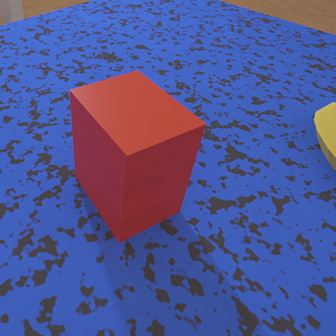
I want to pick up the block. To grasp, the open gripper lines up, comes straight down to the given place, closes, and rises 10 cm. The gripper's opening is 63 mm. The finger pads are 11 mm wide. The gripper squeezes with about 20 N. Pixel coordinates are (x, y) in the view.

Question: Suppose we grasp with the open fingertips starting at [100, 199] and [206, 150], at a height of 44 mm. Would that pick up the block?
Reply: Yes.
